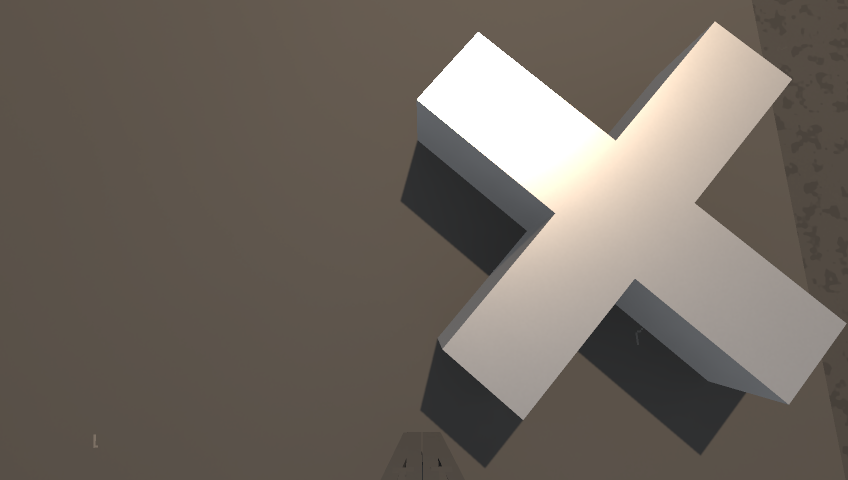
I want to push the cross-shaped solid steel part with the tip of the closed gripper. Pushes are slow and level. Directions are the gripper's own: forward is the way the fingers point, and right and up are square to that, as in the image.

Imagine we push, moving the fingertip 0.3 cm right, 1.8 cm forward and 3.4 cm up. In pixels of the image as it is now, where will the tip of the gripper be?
(432, 280)

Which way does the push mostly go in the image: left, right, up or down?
up

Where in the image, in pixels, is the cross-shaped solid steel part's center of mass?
(601, 218)

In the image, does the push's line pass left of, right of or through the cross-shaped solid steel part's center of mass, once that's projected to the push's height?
Left of it

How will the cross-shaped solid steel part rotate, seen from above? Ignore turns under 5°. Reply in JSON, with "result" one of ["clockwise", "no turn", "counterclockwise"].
{"result": "clockwise"}
